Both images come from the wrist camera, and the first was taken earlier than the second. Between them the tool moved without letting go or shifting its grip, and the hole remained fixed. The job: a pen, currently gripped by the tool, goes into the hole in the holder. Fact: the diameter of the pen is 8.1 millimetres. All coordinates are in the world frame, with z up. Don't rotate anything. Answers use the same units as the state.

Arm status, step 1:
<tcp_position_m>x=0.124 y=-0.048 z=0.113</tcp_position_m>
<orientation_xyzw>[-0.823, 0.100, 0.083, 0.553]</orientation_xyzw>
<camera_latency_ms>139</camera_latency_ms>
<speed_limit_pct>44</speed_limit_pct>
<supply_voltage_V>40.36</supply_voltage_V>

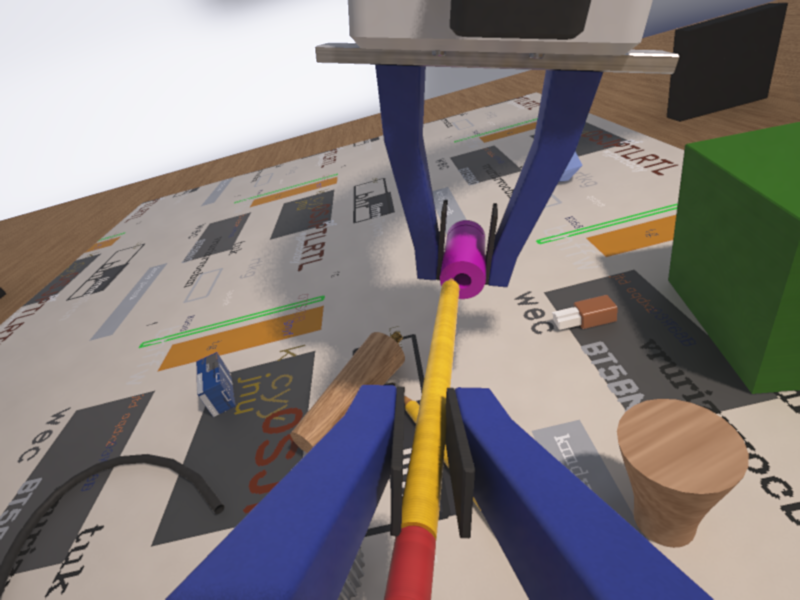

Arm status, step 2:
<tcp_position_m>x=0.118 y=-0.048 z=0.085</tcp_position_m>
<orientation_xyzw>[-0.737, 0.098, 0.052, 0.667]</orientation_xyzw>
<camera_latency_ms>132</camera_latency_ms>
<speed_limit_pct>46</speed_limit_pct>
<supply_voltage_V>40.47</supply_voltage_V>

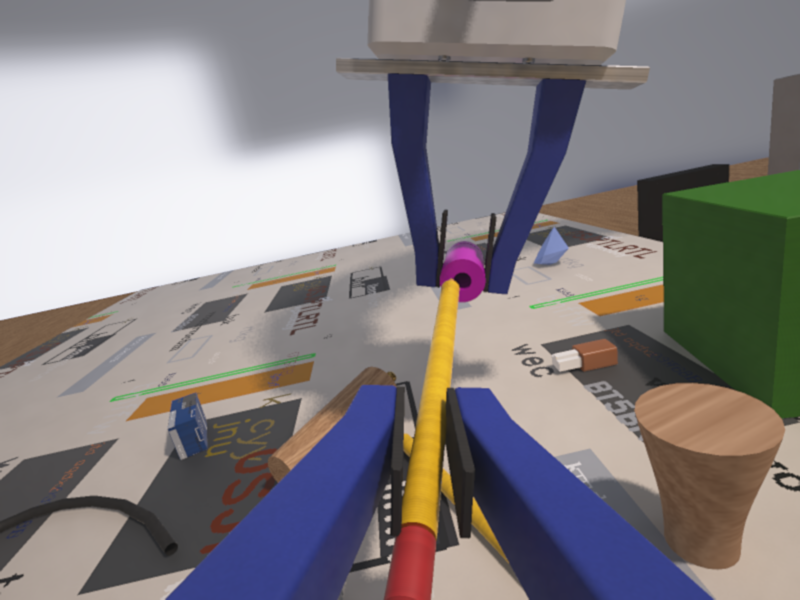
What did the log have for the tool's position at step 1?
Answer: x=0.124 y=-0.048 z=0.113
